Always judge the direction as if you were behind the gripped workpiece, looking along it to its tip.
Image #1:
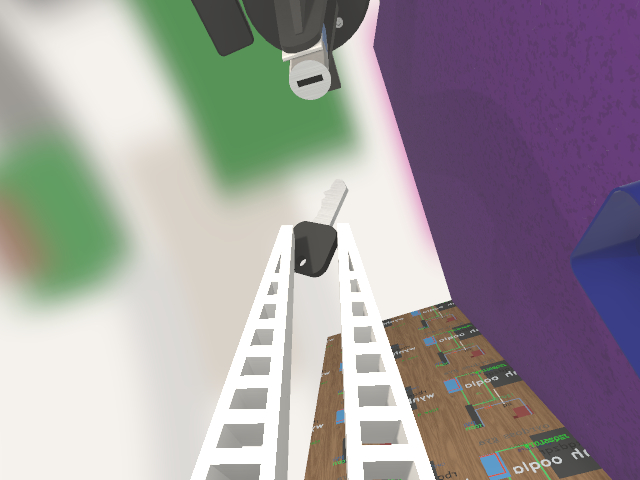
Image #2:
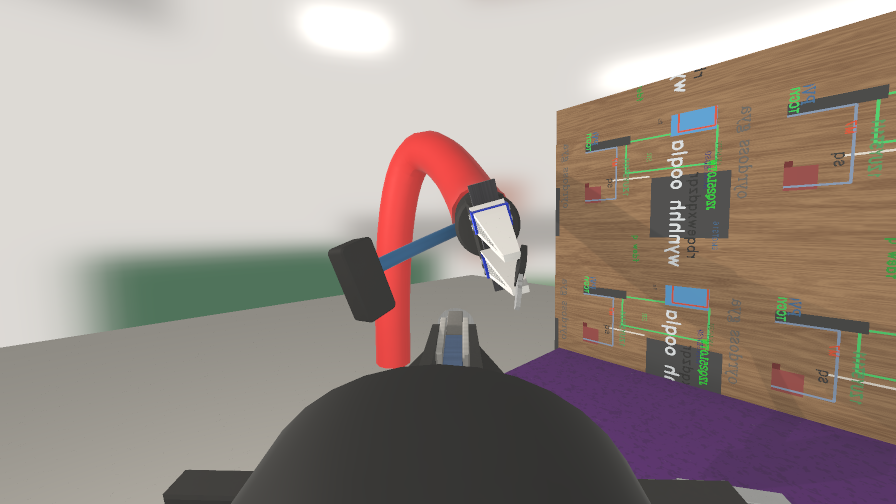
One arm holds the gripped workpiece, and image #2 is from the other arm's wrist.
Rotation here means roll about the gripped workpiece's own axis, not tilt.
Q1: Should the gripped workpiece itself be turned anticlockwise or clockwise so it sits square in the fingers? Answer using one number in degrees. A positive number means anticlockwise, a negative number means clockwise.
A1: -26
